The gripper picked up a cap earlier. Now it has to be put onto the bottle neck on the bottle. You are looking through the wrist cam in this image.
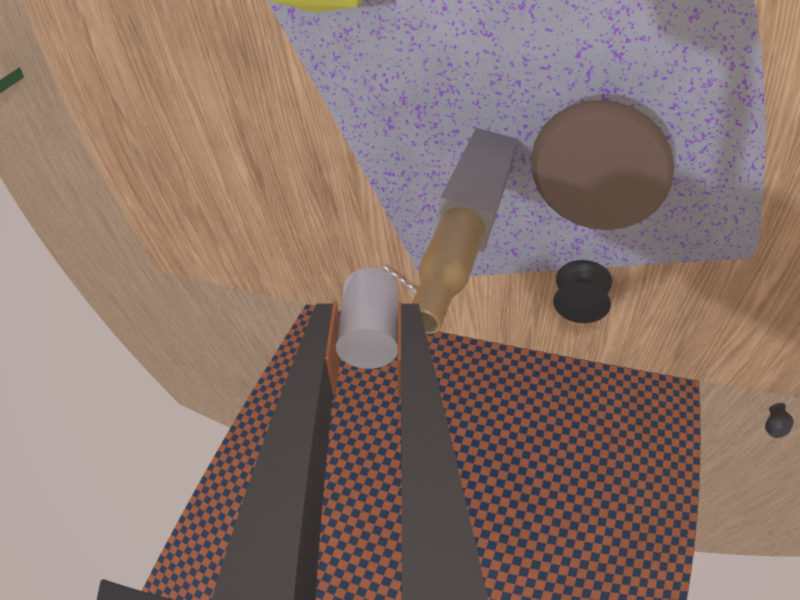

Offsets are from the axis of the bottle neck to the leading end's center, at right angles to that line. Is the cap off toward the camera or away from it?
toward

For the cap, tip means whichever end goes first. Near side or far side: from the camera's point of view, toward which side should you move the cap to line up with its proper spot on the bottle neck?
Far side

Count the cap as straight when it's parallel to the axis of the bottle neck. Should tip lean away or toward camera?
toward

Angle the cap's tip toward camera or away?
toward

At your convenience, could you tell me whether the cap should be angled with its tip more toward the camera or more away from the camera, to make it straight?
Toward

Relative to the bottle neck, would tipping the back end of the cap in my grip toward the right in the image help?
No

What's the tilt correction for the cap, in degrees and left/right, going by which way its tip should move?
17° right

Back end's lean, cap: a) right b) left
a

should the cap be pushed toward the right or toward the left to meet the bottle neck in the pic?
toward the right

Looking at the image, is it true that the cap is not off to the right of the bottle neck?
Yes
